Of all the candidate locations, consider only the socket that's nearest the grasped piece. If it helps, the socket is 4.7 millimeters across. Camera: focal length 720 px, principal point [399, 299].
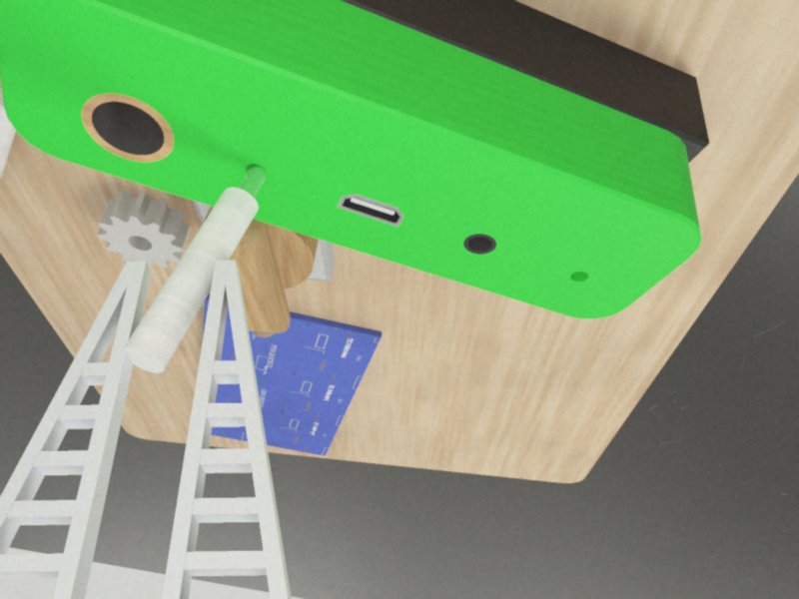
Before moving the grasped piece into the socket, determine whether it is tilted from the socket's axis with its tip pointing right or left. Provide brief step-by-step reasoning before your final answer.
Tip at [259, 170]
50 mm back along its center line: [154, 342]
If it were straight, that would be at [206, 356]
The difference has a component of 55.1 px left
At about 5.33 px/mm, that's 55.1 / 5.33 = 10.3 mm
Its back end leans asin(10.3 / 50) = 12° that way, so its tip points right
Answer: Right
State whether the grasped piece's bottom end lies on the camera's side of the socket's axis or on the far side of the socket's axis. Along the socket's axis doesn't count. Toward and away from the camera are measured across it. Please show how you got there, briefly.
Tip at [259, 170], socket at [255, 170]
Gap along the axis ≈ 0.4 mm
Pushed straight in, it lands at [259, 169]
Its miss has a component of 2.8 px towards the camera
Scale that way ≈ 2.85 px/mm
Offset = 2.8 / 2.85 = 1.0 mm
Answer: Camera's side
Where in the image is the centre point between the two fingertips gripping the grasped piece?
[183, 266]
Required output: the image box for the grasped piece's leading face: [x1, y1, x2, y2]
[254, 166, 264, 175]
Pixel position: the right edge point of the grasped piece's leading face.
[264, 173]
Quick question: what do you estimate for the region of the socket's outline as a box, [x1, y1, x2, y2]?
[245, 163, 265, 177]
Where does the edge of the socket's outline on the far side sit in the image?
[253, 177]
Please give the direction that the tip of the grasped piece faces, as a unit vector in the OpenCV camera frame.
[0.30, -0.77, 0.56]
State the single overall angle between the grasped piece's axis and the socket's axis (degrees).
12 degrees
